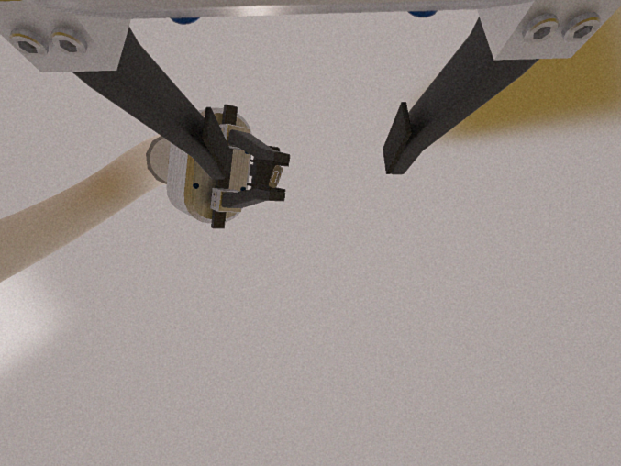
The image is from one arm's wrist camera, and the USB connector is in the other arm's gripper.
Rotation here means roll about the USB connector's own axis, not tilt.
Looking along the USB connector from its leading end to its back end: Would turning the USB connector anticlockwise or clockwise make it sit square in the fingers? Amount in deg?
11 degrees anticlockwise

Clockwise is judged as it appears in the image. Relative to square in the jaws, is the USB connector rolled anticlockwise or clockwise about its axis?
Clockwise
